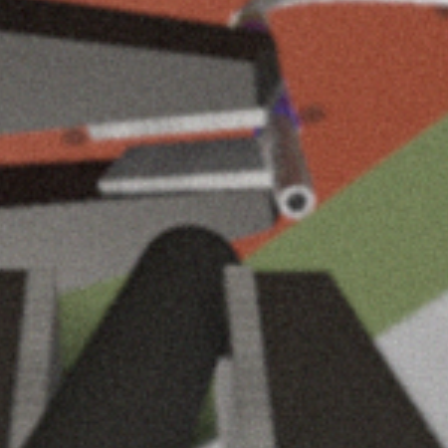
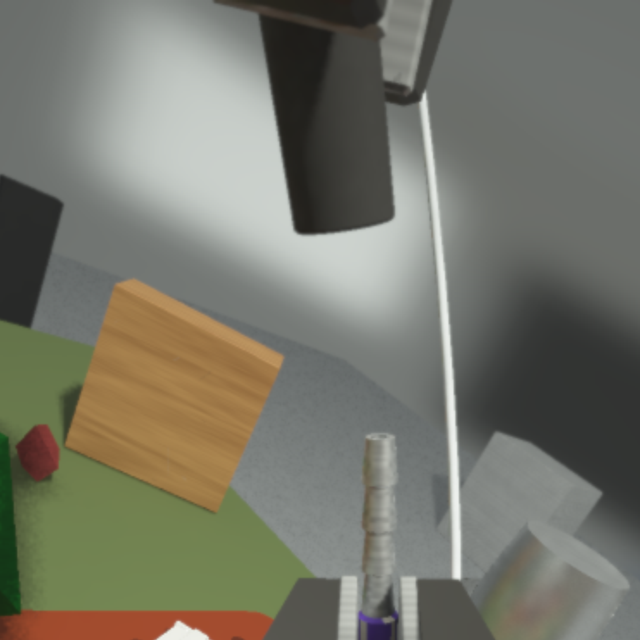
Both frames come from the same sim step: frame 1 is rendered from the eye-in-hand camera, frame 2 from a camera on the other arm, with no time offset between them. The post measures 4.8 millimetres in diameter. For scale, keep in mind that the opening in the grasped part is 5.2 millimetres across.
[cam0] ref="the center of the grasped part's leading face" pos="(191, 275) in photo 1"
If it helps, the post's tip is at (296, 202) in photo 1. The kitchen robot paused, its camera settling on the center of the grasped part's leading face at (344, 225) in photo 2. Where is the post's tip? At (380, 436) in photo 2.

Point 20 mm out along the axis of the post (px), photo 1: (317, 279)
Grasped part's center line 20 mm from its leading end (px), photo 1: (151, 359)
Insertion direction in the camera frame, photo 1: [0.06, -0.46, 0.88]
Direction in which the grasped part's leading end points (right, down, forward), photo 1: [0.24, -0.37, 0.90]
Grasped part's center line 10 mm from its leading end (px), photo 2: (328, 100)
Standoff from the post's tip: 23.2 mm
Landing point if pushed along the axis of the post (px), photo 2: (346, 459)
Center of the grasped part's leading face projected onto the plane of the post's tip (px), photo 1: (187, 186)

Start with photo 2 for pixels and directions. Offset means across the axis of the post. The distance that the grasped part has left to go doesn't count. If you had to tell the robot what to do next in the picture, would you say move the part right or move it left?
I'd say move it right.

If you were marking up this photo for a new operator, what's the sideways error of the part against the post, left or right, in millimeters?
Left, 4.0 mm

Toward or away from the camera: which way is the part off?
Toward the camera

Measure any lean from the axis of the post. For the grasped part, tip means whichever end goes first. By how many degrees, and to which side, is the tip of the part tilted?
7° to the right

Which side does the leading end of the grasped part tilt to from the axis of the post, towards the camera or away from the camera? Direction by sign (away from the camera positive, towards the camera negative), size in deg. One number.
9

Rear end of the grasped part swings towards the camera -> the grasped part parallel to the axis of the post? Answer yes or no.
No

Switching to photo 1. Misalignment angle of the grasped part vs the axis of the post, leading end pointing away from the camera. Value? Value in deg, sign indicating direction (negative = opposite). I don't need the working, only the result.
7

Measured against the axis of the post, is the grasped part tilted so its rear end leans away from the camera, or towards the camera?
Towards

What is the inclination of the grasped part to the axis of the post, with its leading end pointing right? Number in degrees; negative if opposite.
9

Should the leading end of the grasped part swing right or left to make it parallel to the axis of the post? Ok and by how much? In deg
9° left
